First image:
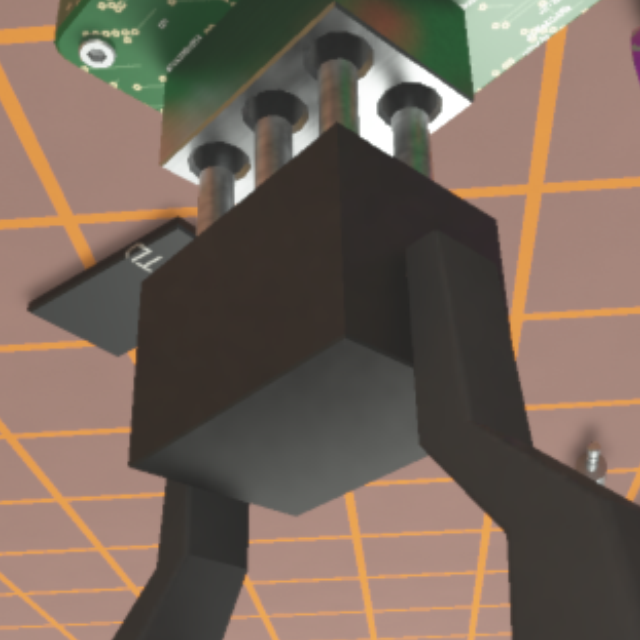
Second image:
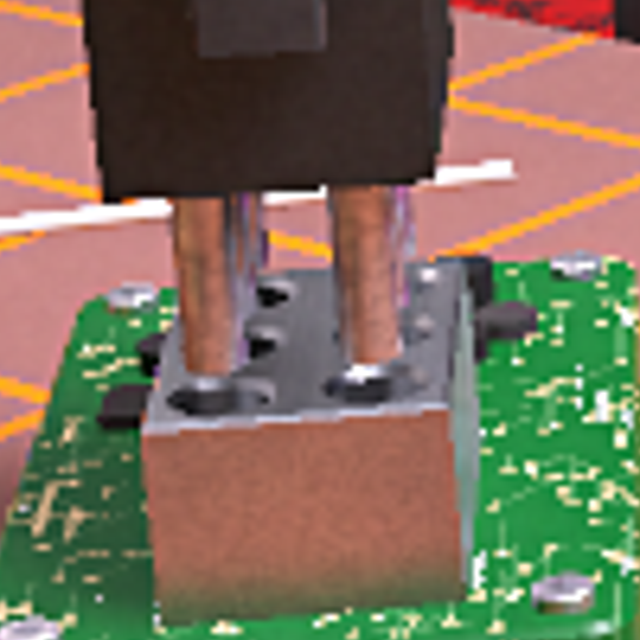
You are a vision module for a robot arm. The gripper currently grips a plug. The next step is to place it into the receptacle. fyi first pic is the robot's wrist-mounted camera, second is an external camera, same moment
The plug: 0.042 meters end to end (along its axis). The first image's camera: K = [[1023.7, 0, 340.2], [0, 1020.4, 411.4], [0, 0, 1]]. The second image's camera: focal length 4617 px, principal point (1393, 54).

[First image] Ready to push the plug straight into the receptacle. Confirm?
Yes. It's lined up and straight, so guide it straight in.
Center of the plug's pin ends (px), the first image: (310, 150)
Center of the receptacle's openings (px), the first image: (311, 136)
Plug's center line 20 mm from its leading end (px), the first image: (313, 278)
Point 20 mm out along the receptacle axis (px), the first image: (313, 261)
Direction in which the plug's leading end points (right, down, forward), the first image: [-0.03, -0.89, 0.46]
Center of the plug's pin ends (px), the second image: (304, 308)
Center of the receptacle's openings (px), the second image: (310, 337)
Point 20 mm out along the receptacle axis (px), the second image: (286, 102)
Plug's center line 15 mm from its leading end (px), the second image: (288, 131)
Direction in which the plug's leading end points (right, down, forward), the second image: [0.02, 0.96, 0.29]
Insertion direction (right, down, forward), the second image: [0.03, 0.96, 0.29]
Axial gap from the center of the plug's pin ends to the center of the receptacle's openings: 2.6 mm
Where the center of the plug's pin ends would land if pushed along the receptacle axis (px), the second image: (307, 338)
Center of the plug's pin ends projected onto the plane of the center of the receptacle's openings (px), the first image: (310, 135)
